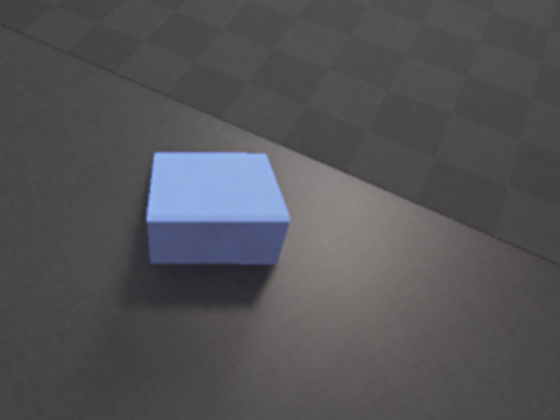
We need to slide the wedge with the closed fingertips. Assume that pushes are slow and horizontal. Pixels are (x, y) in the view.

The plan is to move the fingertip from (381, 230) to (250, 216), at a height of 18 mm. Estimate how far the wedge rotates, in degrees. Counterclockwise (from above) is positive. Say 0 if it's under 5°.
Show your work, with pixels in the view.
In the view, it goes mostly left.
The center of mass is at (213, 206). Projected to the push's height, it's at (215, 188).
The push's line passes below the center of mass.
Pushing left, below the center of mass, turns it clockwise.
Answer: -21
